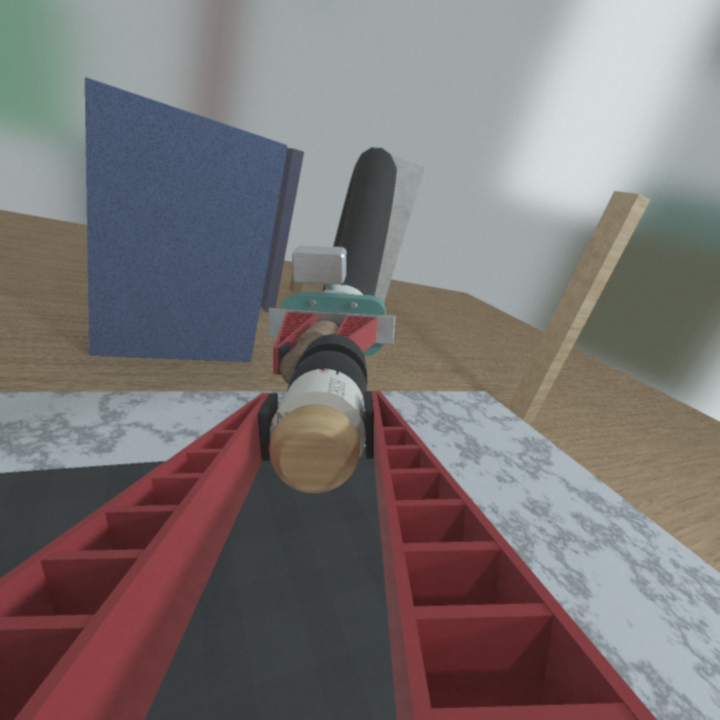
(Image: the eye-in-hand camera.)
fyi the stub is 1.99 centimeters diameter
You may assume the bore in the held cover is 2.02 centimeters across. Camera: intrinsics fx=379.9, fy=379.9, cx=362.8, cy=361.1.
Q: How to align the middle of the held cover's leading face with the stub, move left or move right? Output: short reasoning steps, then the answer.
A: Leading end at (333, 366), stub at (298, 370)
Gap along the axis ≈ 5.6 mm
Pushed straight on, it lands at (334, 363)
Its miss has a component of 36.4 px right
Scale that way ≈ 2.01 px/mm
Offset = 36.4 / 2.01 = 18.1 mm
Answer: left
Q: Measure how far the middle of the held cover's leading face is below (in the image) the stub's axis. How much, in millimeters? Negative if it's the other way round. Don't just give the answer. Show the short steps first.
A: Leading end at (333, 366), stub at (298, 370)
Gap along the axis ≈ 5.6 mm
Pushed straight on, it lands at (334, 363)
Its miss has a component of 7.6 px up in the image
Scale that way ≈ 1.95 px/mm
Offset = 7.6 / 1.95 = 3.9 mm
Answer: -3.9
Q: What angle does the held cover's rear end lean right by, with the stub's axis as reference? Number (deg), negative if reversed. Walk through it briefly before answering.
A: Leading end at (333, 366)
50 mm back along its center line: (325, 403)
If it were straight, that would be at (316, 402)
The difference has a component of 8.8 px right
At about 2.83 px/mm, that's 8.8 / 2.83 = 3.1 mm
Its rear end leans asin(3.1 / 50) = 4° that way, so its leading end points left
Answer: 4
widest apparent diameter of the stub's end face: 32 px
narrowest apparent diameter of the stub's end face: 30 px
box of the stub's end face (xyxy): [283, 355, 314, 385]
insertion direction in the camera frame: [0.04, -0.24, 0.97]
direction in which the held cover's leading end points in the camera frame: [-0.02, -0.25, 0.97]
